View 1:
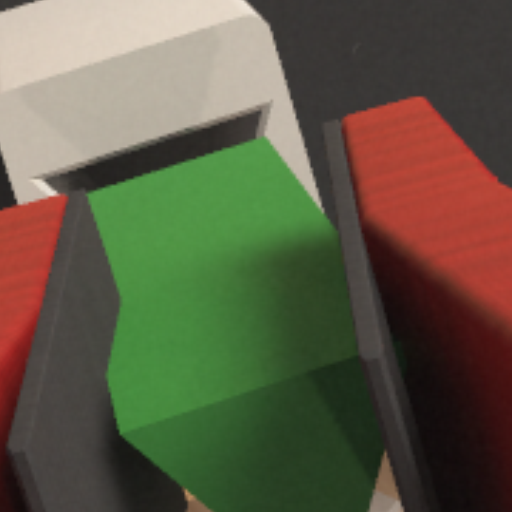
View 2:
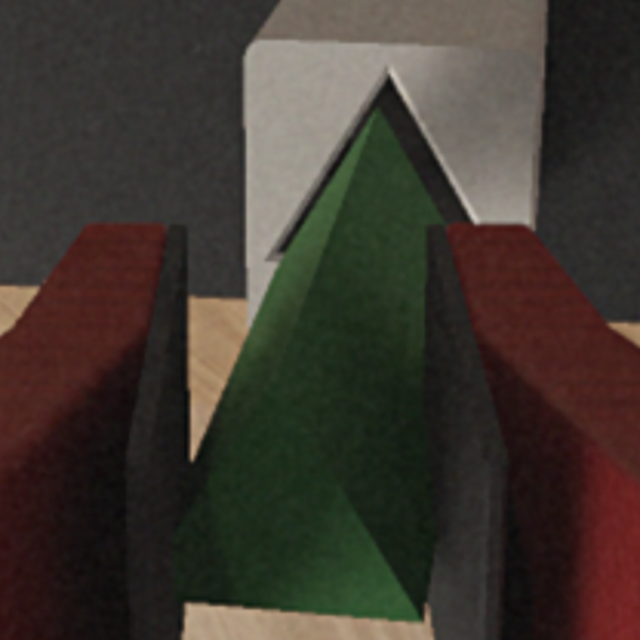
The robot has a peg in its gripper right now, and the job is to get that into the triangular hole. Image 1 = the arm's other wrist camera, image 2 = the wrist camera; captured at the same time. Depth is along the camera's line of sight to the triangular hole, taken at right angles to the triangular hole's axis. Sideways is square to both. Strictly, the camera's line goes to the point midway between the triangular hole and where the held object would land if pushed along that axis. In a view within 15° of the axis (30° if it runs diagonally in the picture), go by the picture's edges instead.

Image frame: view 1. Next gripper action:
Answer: It's lined up and straight, so push it straight in.
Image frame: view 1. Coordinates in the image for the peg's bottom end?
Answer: x=183, y=223
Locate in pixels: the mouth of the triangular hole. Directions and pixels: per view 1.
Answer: x=172, y=207
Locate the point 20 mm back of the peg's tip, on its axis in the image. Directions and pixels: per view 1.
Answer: x=223, y=310
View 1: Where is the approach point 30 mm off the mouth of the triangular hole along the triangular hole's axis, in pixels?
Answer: x=233, y=341
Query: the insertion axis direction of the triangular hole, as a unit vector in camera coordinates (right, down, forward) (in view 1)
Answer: [-0.14, -0.20, 0.97]
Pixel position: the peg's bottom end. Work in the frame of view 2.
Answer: x=376, y=219
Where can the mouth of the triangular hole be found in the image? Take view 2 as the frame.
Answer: x=386, y=201
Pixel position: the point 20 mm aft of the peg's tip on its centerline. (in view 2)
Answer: x=339, y=335
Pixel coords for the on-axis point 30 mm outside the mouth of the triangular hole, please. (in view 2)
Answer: x=330, y=378
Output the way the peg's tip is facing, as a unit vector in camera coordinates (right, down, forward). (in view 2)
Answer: [0.16, -0.33, 0.93]
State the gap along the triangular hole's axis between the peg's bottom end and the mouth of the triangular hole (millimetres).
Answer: 4.2
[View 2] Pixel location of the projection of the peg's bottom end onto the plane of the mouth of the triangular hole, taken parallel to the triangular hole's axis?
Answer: x=383, y=199
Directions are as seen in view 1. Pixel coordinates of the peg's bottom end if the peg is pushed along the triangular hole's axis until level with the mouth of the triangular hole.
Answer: x=176, y=208
